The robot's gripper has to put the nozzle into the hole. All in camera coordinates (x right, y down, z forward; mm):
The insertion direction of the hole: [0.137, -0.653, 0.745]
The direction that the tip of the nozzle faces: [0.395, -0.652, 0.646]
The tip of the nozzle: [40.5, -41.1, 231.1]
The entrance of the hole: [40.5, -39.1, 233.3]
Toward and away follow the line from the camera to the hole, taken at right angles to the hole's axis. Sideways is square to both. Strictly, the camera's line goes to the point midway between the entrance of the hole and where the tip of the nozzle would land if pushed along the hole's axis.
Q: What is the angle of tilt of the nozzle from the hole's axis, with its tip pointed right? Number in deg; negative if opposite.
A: +16
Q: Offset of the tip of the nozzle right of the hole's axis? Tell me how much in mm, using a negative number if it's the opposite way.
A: +0.4
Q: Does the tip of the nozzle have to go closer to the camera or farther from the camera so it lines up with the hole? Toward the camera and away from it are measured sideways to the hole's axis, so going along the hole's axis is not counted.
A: farther
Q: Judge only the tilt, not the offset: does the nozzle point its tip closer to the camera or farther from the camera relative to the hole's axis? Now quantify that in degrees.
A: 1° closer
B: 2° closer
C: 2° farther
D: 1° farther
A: B
